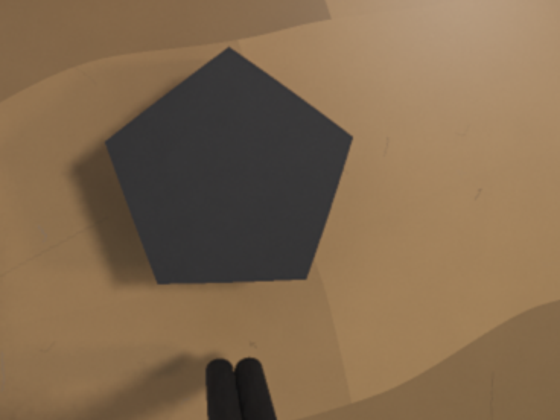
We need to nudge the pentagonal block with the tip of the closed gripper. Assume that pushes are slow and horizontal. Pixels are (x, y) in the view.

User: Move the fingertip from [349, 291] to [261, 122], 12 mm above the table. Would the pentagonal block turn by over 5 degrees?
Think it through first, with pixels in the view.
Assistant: In the view, it goes mostly up.
The center of mass is at [228, 174].
The push's line passes right of the center of mass.
Pushing up, right of the center of mass, turns it counterclockwise.
Answer: Yes.
